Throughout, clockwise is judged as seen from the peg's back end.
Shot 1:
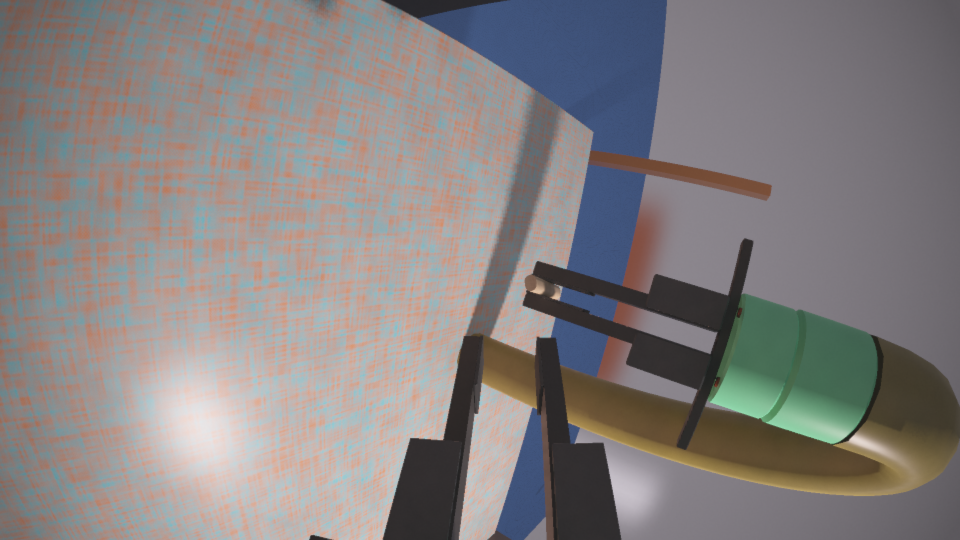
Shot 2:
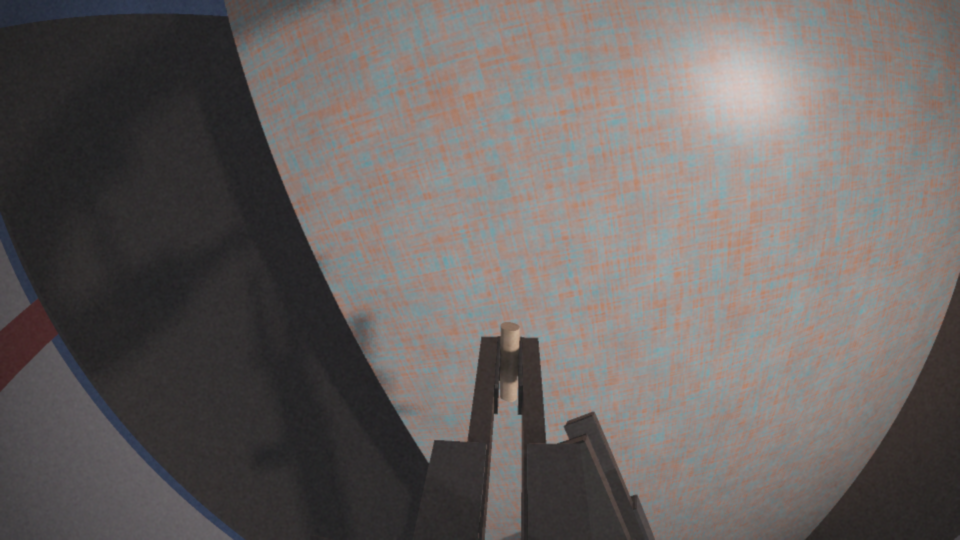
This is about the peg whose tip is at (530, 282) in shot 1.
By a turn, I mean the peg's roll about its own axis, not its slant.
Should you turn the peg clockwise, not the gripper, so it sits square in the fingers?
No

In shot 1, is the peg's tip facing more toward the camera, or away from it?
Toward
